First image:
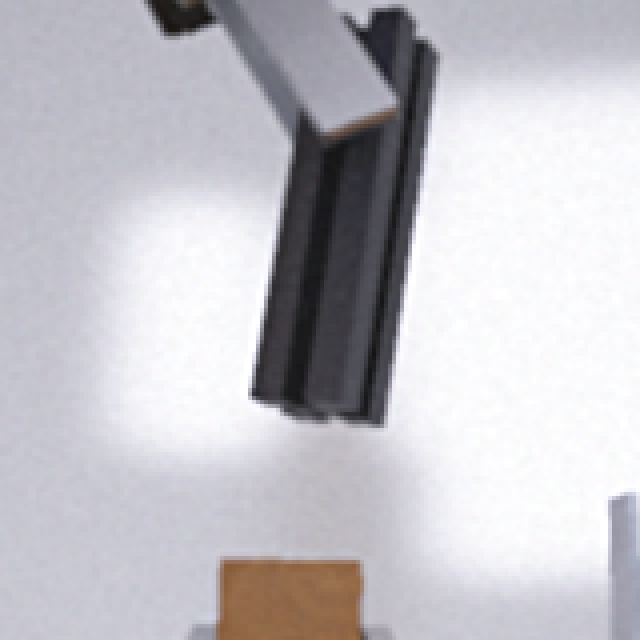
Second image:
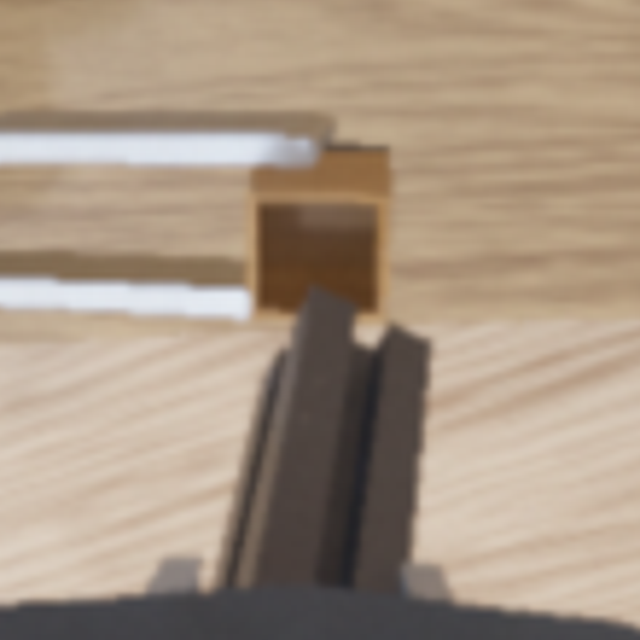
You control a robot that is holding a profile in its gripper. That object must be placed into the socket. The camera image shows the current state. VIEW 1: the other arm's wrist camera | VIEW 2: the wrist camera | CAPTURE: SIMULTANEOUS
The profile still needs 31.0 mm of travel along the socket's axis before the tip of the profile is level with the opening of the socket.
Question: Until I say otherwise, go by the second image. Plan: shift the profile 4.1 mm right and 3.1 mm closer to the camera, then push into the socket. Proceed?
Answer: No. That move goes the wrong way. Tilt the profile's back end 6.4 degrees right and 7.9 degrees closer to the camera, pivoting on its leading end. Turn it 24.1 degrees counterclockwise, as seen from its back end. Move the profile 4.1 mm left and 3.1 mm closer to the camera. Then guide it straight in.
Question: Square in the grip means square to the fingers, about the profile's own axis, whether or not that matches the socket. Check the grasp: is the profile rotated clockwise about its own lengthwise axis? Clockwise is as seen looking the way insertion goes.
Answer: yes
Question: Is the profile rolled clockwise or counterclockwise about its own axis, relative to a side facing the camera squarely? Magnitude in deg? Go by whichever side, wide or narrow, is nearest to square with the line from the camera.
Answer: clockwise, 18.2 degrees
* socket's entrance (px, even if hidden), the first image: x=295, y=568
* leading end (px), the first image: x=317, y=413
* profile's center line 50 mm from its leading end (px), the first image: x=355, y=180
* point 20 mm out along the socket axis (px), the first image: x=299, y=462
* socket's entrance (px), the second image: x=319, y=258
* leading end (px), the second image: x=345, y=359
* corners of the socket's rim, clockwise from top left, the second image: x=257, y=199, x=384, y=203, x=378, y=315, x=256, y=312
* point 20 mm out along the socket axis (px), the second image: x=318, y=310
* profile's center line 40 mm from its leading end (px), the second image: x=314, y=539
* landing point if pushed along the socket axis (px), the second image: x=343, y=274
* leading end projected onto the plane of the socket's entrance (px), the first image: x=313, y=571
